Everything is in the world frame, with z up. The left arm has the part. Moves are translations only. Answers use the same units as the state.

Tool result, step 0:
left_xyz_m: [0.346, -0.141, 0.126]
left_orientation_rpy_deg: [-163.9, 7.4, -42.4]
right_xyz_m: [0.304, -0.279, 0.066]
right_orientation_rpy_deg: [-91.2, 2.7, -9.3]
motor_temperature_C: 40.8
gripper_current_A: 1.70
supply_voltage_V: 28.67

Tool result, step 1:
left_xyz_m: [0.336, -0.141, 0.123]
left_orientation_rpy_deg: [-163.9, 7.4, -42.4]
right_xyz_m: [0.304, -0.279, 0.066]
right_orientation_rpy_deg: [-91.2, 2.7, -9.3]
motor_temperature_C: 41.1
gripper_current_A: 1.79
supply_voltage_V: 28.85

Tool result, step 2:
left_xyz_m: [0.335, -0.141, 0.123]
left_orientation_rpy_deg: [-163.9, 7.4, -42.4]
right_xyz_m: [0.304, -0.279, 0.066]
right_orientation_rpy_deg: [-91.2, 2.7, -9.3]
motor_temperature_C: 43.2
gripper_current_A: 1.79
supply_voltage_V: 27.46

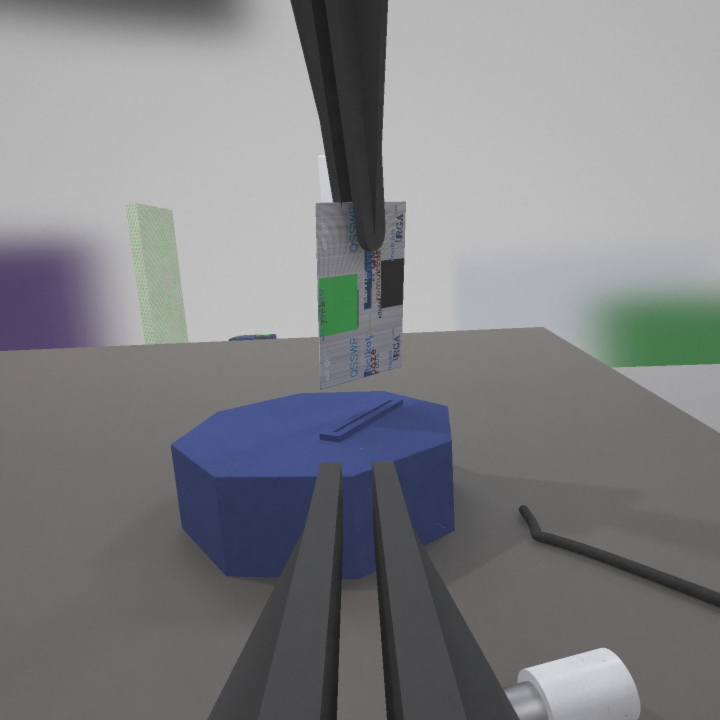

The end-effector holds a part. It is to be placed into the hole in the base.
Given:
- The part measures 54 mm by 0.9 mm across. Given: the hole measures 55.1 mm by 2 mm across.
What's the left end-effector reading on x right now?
0.335 m
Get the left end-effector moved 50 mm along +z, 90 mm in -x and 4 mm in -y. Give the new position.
[0.245, -0.145, 0.173]
